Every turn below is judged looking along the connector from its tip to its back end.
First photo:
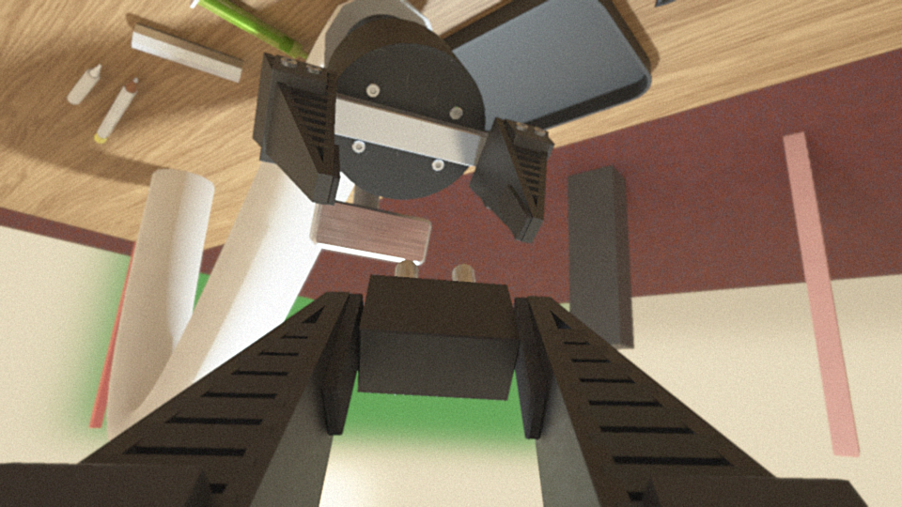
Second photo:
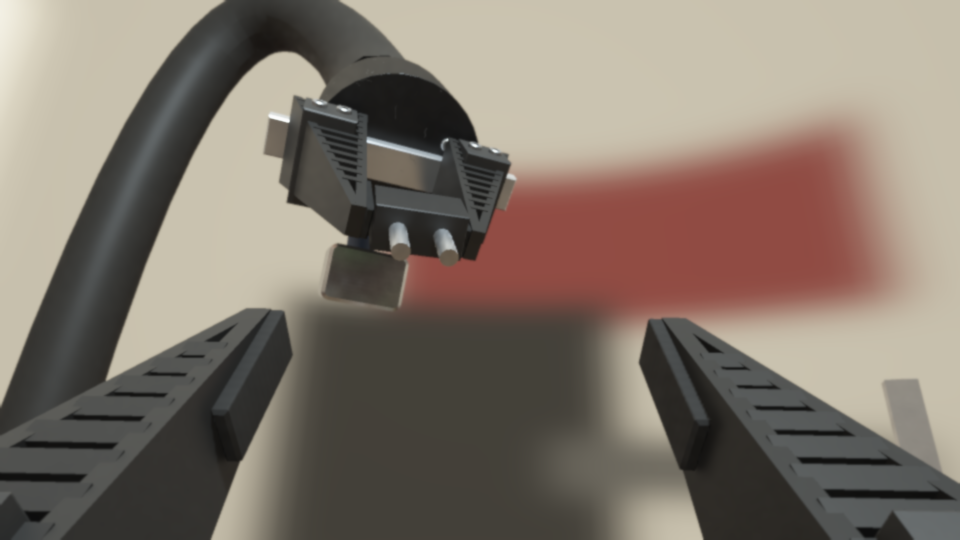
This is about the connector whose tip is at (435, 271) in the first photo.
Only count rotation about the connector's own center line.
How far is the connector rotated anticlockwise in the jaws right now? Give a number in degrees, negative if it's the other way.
5
